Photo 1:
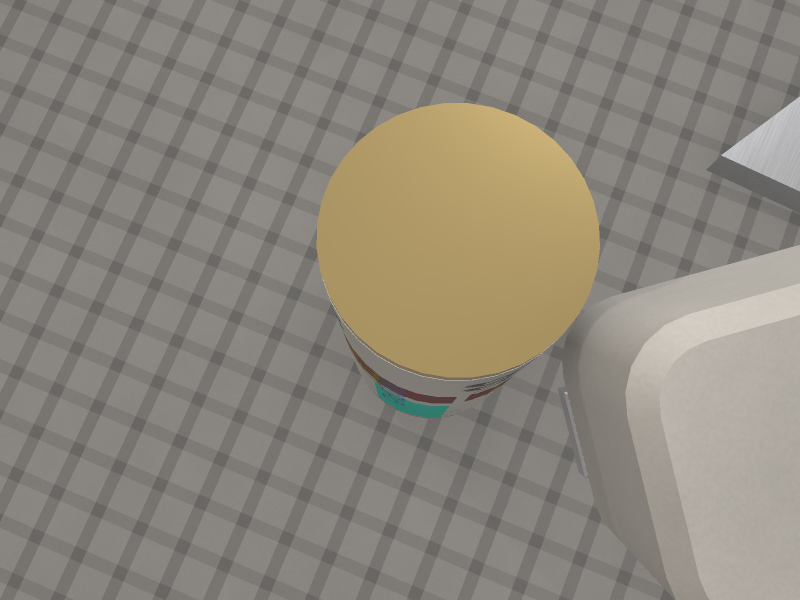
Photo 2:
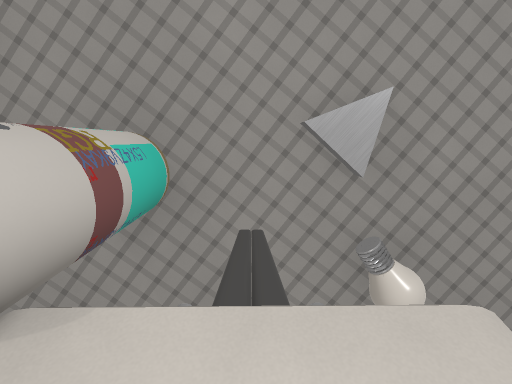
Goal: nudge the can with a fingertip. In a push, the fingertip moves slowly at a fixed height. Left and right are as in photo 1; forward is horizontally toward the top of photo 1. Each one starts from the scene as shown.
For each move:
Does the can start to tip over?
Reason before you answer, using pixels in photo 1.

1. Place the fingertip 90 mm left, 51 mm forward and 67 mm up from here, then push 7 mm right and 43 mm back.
Center of mass: (441, 302)
Path: (411, 37) to (448, 230)
The push is 119 mm up, and the edge of the base is 26 mm past the center of mass.
Tipping takes table friction over about 0.2, and most tables have more.
Answer: Yes.

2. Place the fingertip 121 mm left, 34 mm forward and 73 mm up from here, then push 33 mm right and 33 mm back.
Center of mass: (441, 302)
Path: (258, 101) to (420, 257)
The push is 125 mm up, and the edge of the base is 26 mm past the center of mass.
Tipping takes table friction over about 0.2, and most tables have more.
Answer: Yes.
